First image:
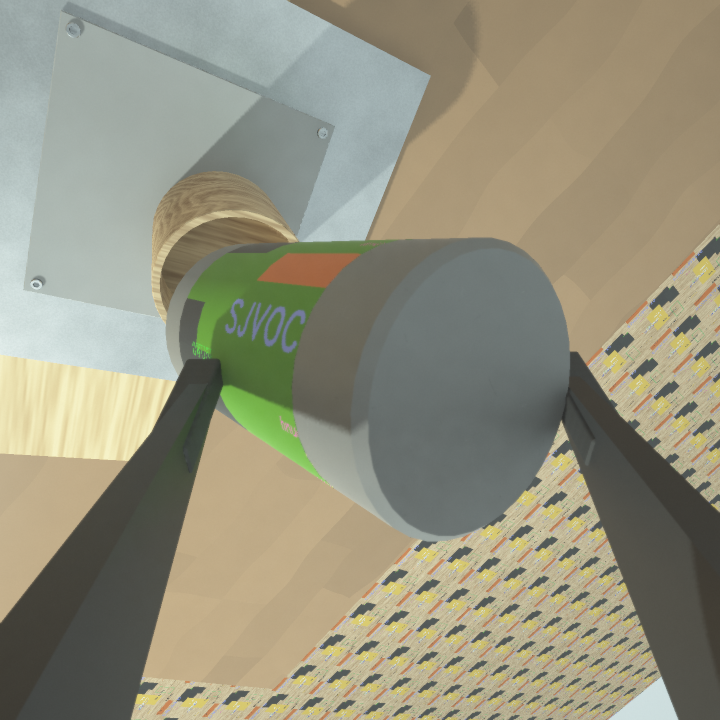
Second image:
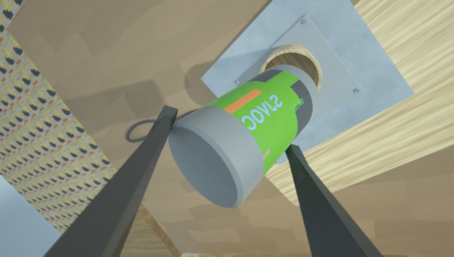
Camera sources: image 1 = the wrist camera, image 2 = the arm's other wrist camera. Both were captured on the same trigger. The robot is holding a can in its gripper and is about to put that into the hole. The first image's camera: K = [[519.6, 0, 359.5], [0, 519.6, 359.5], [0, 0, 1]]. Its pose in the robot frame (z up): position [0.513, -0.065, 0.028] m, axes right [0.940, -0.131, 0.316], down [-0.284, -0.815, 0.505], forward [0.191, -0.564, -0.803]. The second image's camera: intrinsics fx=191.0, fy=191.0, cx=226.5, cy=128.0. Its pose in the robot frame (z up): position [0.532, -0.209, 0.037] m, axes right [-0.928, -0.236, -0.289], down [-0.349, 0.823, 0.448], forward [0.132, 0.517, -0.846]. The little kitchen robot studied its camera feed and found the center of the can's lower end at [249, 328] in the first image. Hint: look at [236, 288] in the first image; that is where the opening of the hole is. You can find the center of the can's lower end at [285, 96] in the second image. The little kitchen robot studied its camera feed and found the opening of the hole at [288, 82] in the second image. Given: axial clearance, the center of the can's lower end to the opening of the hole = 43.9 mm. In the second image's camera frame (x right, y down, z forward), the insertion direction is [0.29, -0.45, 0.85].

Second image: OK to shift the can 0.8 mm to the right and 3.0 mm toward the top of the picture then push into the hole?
No. Tilt the can's rear end 23° to the right and 8° toward the top of the picture, pivoting on its leading end. Then make that move, and push it straight in.
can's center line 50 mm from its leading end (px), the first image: [322, 349]
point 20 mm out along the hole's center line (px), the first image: [242, 307]
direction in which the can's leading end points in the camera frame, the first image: [-0.58, -0.17, 0.80]
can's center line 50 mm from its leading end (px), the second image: [255, 122]
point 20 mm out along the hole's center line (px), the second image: [287, 86]
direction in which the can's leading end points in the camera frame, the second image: [0.64, -0.48, 0.60]
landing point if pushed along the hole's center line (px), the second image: [286, 84]
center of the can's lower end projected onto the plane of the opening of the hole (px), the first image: [234, 281]
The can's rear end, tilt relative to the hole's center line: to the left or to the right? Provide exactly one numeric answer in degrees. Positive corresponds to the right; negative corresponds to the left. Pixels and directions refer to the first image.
21
